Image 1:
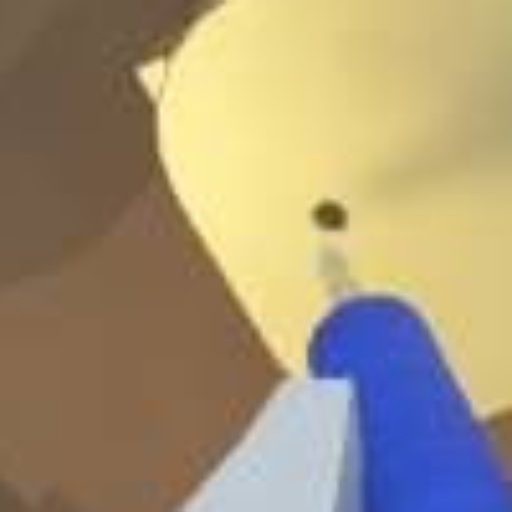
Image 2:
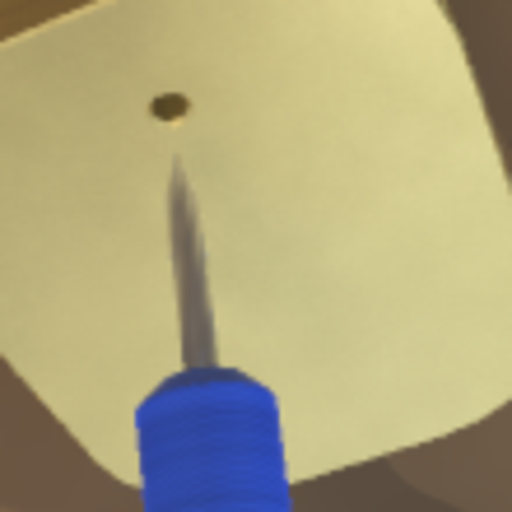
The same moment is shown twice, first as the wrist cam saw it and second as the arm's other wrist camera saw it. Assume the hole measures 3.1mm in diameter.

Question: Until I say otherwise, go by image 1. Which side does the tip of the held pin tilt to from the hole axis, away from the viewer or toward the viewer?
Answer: Away
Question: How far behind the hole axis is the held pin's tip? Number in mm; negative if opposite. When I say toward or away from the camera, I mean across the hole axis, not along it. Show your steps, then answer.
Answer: Image 1: tip at (323, 244), hole at (329, 219)
Image 2: tip at (176, 154), hole at (169, 110)
Let g be the gap along the axis, d the offset away from image 1's camera, and s the offset to the right in image 1
s ≈ 0.0 mm
In image 1 it looks 2.5 mm out along the axis: 0.44 g + 0.9 d = 2.5
In image 2 it looks 3.6 mm out along the axis: 0.67 g - 0.32 d + 0.67 s = 3.6
Solving: g = 5.4 mm, d = 0.1 mm
Answer: 0.1
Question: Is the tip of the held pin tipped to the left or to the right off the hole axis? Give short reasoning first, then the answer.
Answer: Tip at (323, 244)
30 mm back along its center line: (391, 400)
If it were straight, that would be at (279, 409)
The difference has a component of 105.8 px to the right
At about 12.58 px/mm, that's 105.8 / 12.58 = 8.4 mm
Its rear end leans asin(8.4 / 30) = 16° that way, so its tip points to the left
Answer: Left
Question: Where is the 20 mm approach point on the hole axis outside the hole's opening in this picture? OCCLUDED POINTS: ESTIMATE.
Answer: (303, 315)
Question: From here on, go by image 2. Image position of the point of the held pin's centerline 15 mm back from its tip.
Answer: (196, 324)
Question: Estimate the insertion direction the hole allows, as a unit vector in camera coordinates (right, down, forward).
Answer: [-0.09, -0.84, 0.53]
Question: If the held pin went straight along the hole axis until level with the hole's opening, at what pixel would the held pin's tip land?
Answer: (168, 110)
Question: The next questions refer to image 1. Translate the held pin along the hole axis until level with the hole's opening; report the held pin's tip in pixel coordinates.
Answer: (329, 220)
